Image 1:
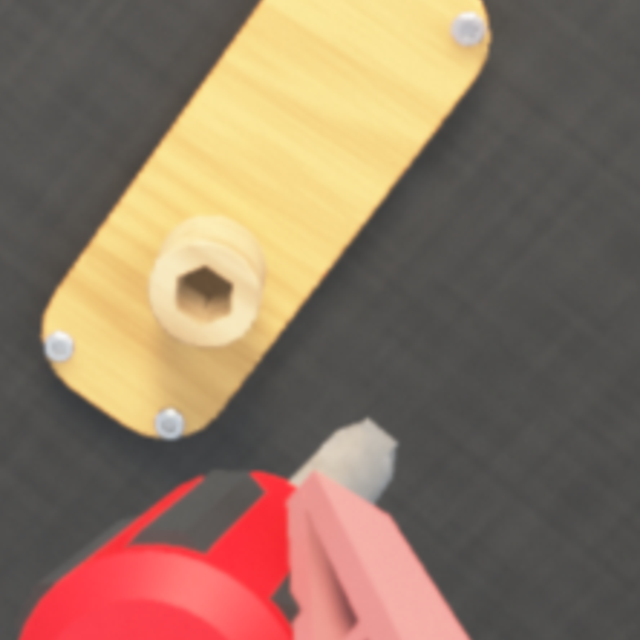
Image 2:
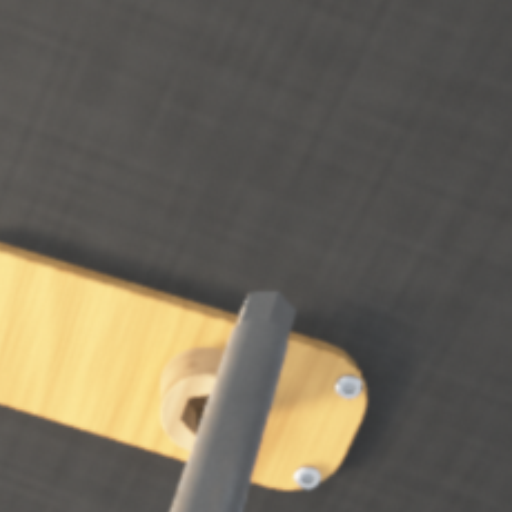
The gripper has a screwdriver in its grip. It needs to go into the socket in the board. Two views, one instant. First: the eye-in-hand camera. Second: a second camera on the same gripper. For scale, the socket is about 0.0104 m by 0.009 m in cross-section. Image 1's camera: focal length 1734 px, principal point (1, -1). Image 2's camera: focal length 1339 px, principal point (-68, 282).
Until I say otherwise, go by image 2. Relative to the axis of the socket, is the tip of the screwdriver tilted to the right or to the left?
right
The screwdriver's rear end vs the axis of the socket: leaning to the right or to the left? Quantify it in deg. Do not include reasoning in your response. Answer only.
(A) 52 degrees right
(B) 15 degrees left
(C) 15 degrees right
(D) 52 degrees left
B
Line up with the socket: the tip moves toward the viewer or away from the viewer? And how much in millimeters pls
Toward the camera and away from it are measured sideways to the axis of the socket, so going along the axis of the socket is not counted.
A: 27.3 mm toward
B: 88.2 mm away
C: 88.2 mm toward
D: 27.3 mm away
D
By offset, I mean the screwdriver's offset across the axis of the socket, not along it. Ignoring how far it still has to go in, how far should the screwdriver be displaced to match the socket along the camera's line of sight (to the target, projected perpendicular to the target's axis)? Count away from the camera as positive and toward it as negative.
+27.3 mm
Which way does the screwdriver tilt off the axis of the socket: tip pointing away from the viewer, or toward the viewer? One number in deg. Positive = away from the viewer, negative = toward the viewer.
-9
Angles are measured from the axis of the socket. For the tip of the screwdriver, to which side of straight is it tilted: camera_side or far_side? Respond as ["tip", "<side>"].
["tip", "camera_side"]
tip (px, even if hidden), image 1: (365, 452)
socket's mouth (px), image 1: (203, 295)
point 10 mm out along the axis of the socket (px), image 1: (196, 320)
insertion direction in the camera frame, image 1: [0.22, -0.20, 0.95]
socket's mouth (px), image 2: (205, 415)
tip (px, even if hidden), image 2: (268, 310)
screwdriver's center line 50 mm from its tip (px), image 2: (210, 497)
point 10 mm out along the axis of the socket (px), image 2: (207, 440)
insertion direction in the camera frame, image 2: [0.15, -0.39, 0.91]
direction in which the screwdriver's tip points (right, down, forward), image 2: [0.36, -0.54, 0.76]
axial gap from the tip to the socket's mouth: 14.4 mm
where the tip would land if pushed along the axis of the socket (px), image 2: (262, 278)
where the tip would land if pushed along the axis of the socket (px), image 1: (367, 410)
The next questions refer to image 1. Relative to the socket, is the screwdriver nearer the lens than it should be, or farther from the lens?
Farther
